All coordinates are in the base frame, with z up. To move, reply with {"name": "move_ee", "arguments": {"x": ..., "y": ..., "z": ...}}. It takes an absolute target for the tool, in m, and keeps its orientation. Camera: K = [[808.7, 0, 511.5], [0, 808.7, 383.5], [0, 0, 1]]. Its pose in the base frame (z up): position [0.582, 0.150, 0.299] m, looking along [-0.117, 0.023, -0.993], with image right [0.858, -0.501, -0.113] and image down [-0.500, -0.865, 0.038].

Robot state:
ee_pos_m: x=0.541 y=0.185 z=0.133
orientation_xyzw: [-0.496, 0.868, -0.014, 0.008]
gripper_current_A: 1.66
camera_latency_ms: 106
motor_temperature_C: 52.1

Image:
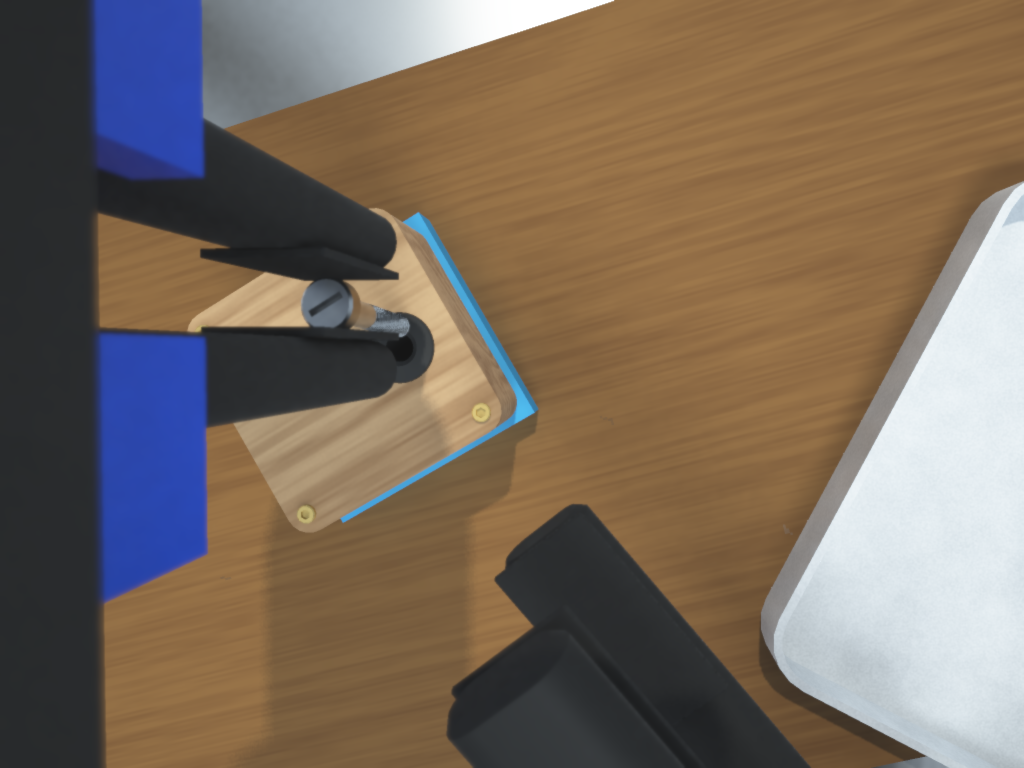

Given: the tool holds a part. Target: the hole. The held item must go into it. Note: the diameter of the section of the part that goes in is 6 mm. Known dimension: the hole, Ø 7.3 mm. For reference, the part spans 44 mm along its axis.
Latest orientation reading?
[-0.496, 0.868, -0.014, 0.008]
